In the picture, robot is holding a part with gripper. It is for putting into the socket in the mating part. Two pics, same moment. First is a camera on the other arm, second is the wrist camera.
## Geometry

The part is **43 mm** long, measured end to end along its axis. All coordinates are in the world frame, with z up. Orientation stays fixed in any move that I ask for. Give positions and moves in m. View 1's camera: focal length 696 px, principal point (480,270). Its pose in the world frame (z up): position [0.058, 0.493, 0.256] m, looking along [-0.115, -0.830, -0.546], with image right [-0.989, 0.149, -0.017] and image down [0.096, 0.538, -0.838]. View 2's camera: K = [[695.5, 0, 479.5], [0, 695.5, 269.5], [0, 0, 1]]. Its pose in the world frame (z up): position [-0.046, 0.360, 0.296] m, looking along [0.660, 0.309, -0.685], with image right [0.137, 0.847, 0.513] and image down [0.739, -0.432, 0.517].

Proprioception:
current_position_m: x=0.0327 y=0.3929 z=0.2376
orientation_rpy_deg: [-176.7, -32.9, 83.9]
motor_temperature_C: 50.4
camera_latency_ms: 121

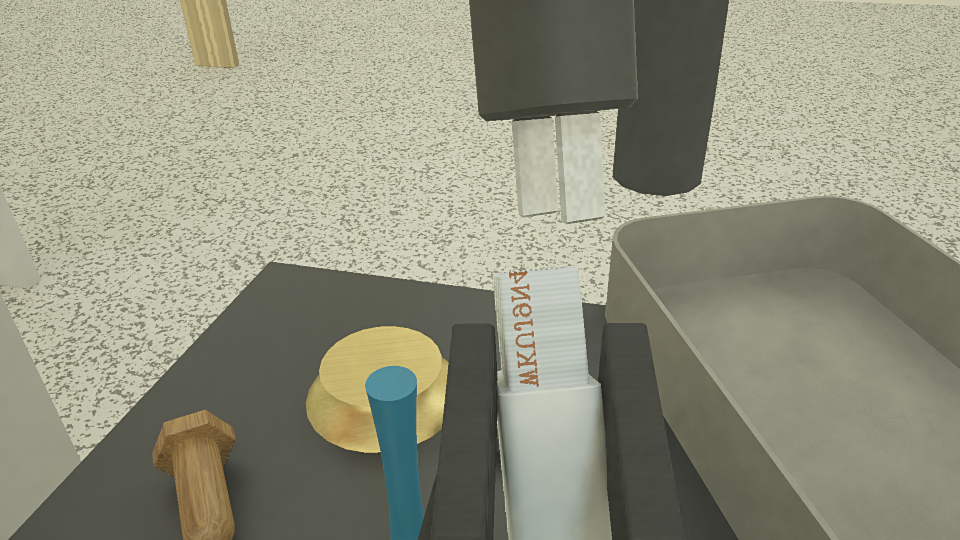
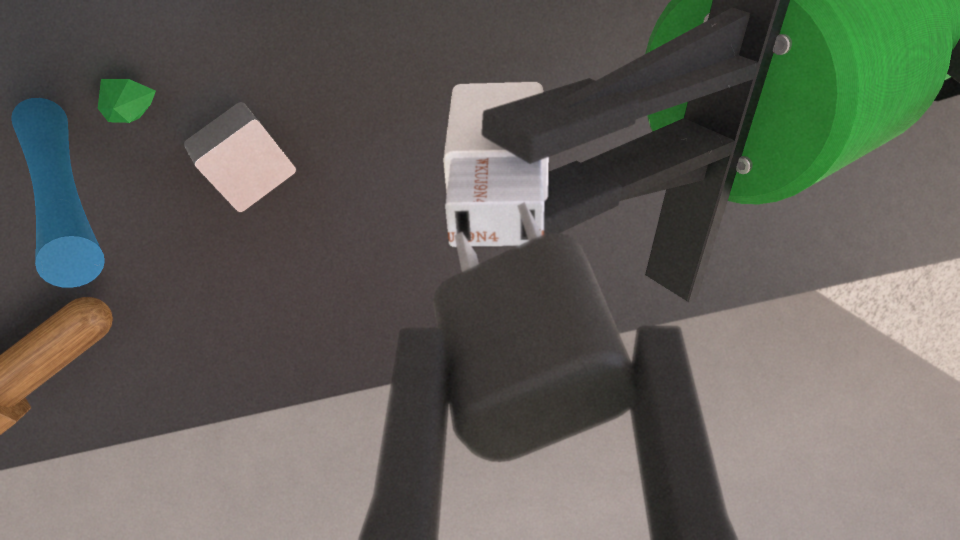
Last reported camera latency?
121 ms
